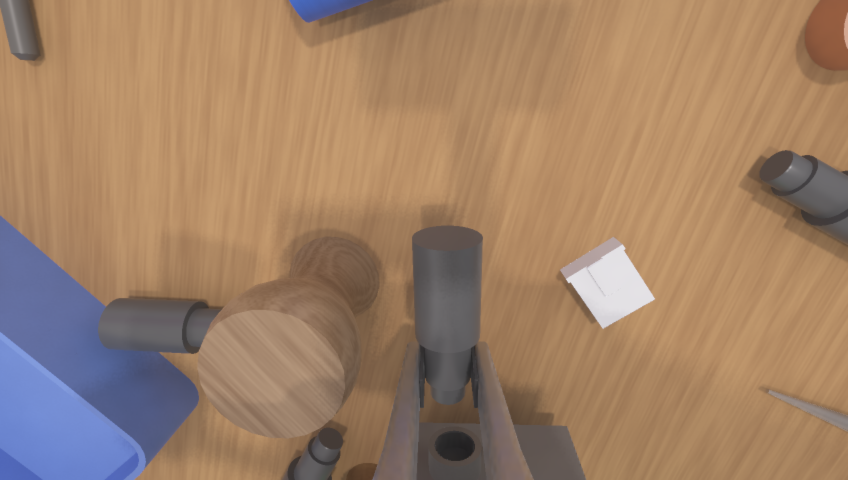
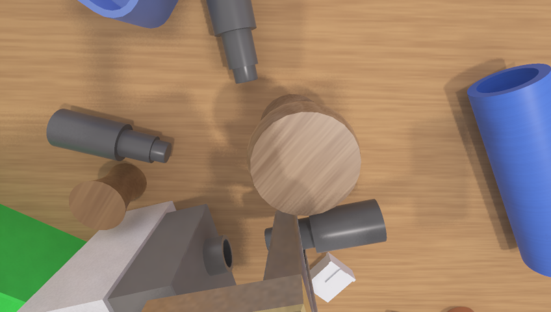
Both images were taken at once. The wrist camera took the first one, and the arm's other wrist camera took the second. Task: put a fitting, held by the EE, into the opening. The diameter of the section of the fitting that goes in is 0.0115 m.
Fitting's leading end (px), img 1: (447, 392)
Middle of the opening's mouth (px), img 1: (454, 445)
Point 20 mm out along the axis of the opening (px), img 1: (454, 396)
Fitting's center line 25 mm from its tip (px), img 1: (447, 327)
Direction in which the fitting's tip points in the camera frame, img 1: [0.02, 0.93, 0.36]
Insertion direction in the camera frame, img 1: [0.02, 0.95, 0.30]
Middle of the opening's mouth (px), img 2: (227, 253)
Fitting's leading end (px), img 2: (267, 240)
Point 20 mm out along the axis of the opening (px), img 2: (266, 244)
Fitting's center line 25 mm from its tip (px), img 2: (317, 231)
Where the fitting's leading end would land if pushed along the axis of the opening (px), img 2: (226, 249)
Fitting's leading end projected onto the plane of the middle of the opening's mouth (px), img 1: (448, 445)

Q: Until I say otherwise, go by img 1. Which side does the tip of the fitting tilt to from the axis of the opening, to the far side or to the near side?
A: Far side

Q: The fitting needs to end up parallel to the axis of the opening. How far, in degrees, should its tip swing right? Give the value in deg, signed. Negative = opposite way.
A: 0

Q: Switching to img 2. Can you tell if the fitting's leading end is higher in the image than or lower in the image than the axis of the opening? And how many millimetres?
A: 1.9 mm higher

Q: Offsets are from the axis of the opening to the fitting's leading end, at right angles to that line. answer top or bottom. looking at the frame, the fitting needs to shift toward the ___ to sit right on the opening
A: bottom

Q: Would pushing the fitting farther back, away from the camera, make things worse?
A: No

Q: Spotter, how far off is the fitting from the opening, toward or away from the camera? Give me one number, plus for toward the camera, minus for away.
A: +1.3 mm

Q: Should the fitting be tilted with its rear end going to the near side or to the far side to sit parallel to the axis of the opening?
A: Far side

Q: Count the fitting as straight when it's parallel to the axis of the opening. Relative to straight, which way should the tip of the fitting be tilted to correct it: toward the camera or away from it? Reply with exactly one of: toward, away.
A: toward
